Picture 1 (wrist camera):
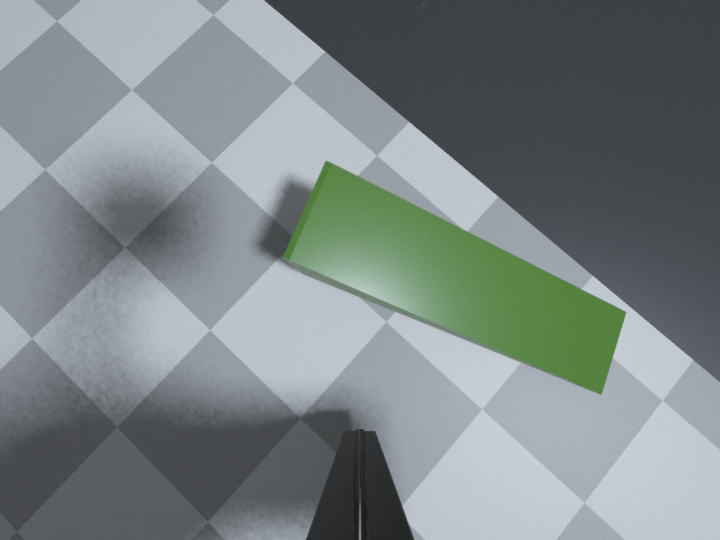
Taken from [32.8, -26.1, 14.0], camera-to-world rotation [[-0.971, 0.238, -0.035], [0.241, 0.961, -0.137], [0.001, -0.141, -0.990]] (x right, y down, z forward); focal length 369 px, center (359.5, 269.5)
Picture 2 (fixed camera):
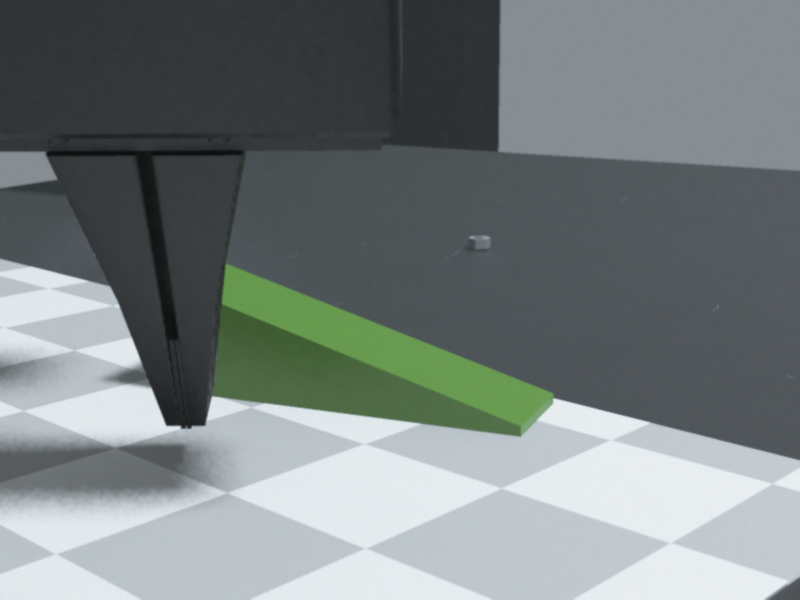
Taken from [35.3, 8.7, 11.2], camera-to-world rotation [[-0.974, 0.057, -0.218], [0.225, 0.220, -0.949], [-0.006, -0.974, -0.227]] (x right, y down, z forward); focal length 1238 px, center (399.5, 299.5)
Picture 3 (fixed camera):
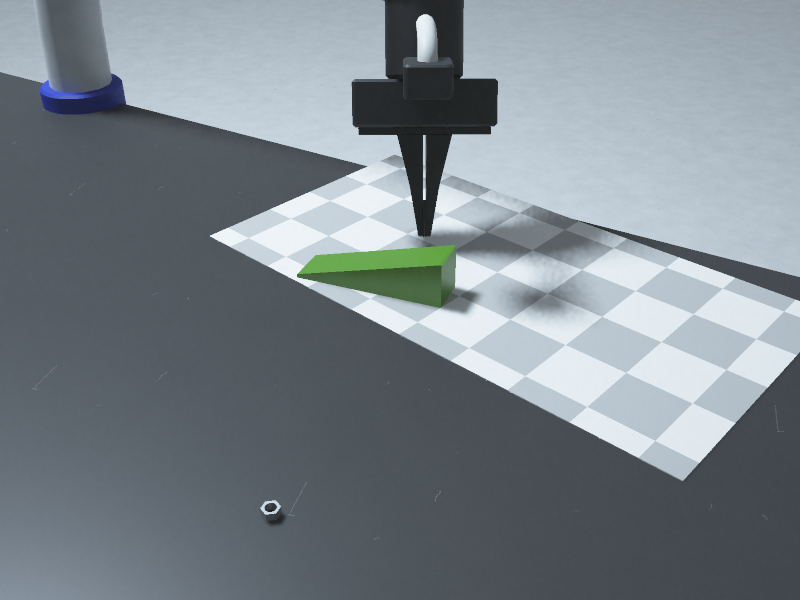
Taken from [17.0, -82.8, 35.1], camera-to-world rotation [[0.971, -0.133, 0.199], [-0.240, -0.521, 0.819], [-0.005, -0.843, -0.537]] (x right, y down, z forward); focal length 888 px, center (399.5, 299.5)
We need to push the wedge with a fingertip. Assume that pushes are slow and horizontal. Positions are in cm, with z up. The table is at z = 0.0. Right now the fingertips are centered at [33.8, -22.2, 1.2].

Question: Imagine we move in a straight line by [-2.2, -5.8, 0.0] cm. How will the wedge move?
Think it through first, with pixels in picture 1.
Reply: The push goes from [359, 447] to [381, 261].
In picture 1, it goes mostly up.
The center of mass is at [425, 272].
The push's line passes left of the center of mass.
Pushing up, left of the center of mass, turns it clockwise.
Answer: It slides, and turns clockwise by about 20° (seen from above).
